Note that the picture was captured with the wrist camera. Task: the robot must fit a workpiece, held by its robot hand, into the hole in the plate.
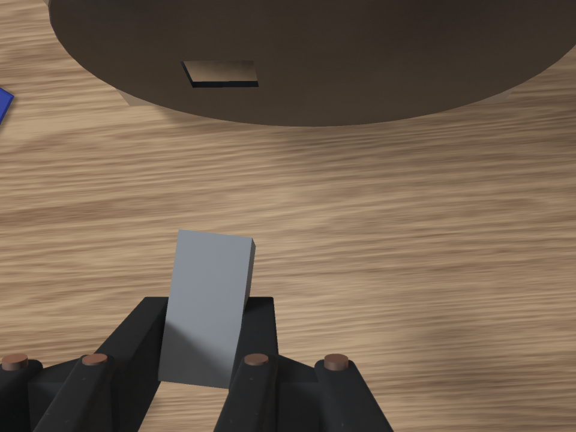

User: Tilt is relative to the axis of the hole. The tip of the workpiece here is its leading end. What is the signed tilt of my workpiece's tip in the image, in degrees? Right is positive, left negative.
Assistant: 7°
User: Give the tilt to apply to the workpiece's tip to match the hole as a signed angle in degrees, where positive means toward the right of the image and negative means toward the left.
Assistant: -7°
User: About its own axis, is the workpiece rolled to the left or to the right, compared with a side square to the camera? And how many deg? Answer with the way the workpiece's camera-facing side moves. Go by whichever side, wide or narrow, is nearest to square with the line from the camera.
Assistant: Left, 7 degrees
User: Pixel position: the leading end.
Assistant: [219, 238]
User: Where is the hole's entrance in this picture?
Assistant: [221, 74]
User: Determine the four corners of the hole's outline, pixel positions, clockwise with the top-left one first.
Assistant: [179, 61], [253, 60], [258, 87], [192, 87]
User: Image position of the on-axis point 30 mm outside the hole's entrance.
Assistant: [219, 182]
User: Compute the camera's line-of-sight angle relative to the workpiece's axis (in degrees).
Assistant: 83 degrees
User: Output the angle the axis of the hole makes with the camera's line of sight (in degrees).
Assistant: 68 degrees
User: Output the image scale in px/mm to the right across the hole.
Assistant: 3.7
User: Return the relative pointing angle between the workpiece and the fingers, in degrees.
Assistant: 71 degrees
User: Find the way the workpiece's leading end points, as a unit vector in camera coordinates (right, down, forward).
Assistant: [0.11, -0.98, 0.16]
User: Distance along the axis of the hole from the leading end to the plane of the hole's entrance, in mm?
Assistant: 45 mm
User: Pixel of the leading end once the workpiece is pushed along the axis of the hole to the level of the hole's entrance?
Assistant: [222, 77]
